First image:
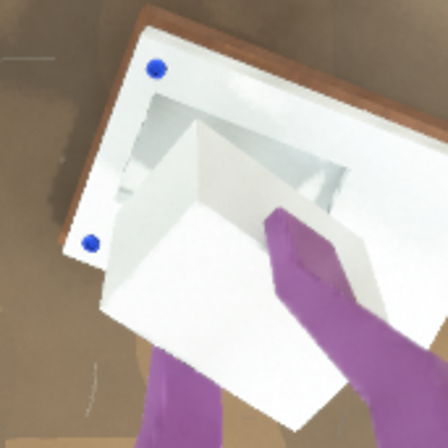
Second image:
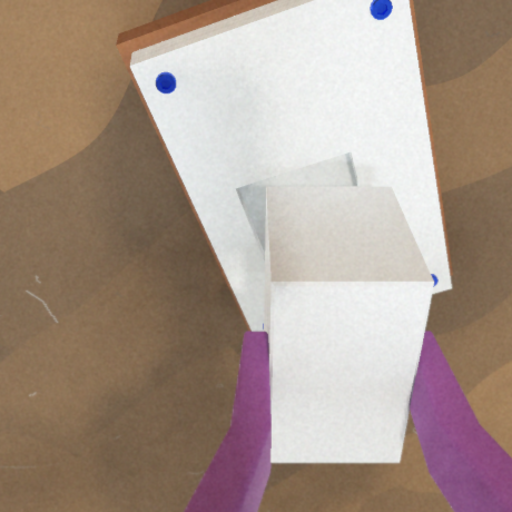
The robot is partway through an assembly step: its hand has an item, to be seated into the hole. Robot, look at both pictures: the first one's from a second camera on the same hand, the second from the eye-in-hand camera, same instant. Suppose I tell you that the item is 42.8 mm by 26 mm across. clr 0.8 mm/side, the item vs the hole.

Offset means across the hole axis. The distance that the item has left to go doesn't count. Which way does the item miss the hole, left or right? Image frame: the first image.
right
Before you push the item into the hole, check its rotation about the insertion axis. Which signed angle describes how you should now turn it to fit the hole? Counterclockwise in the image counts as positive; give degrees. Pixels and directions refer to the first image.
+18°
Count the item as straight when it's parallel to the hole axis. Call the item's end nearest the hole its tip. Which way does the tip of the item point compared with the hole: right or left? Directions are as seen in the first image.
Left
